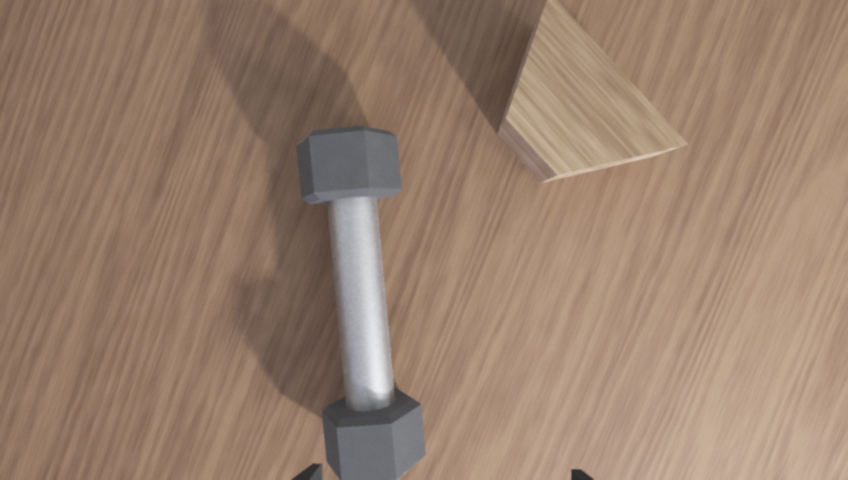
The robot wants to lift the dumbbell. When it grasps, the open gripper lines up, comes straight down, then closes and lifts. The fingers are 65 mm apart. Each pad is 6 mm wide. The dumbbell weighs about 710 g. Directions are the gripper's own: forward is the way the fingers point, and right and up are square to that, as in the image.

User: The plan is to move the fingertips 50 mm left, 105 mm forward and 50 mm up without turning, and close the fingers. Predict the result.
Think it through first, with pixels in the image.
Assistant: Open fingertips: (273, 257) and (408, 257)
Their height above the table: 27 mm
Way in: clear.
The fingers overlap it by 6 mm from their tips.
They meet a corner or a slope.
That's too steep for friction to hold.
Answer: It slips out of the fingers as they lift.
